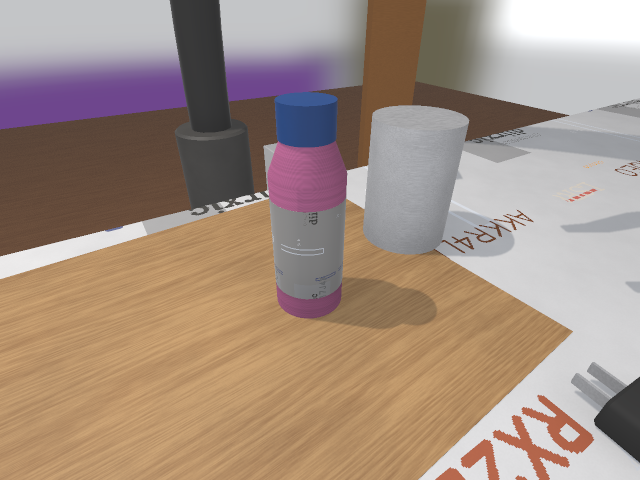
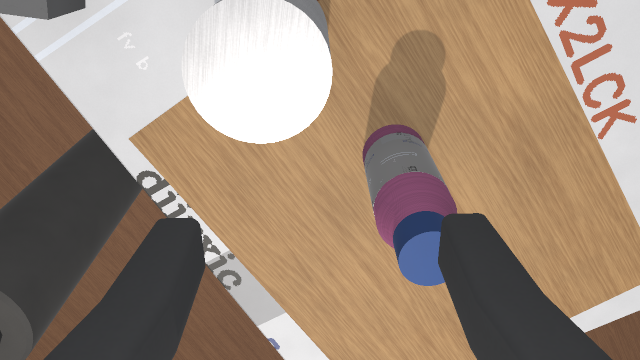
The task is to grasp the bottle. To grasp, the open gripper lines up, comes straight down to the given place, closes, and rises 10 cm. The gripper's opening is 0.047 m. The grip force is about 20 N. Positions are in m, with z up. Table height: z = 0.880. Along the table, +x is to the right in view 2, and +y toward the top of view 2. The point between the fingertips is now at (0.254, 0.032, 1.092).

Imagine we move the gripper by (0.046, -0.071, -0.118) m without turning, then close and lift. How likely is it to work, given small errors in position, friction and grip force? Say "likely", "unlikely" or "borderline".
likely
